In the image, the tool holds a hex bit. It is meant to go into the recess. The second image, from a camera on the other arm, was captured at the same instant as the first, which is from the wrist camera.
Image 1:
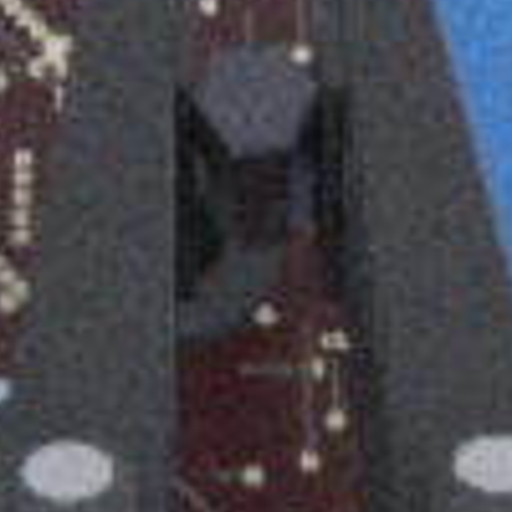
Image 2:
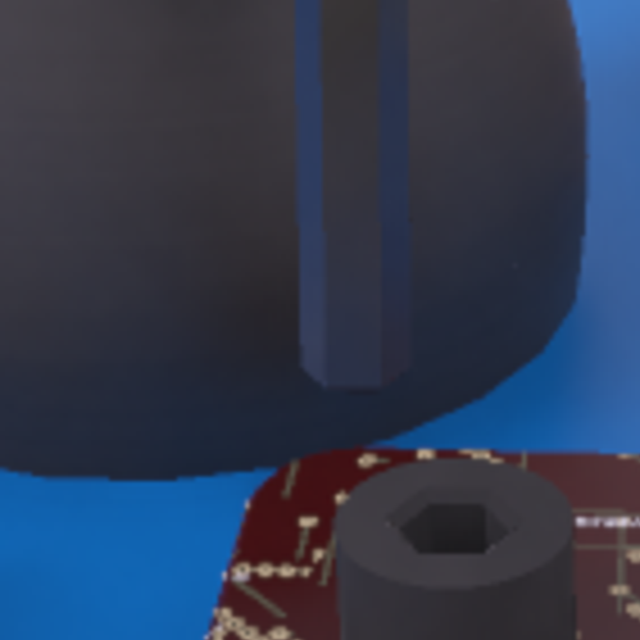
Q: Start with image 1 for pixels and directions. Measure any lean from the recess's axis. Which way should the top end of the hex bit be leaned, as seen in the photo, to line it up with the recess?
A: Right

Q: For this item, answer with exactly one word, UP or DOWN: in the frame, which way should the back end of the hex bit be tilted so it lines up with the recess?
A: UP

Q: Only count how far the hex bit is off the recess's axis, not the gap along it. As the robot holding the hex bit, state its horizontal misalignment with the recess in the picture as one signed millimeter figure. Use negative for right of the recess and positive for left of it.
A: -8 mm

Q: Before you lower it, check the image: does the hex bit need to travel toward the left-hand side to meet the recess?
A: Yes

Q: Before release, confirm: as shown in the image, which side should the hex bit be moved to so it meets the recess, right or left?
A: Left
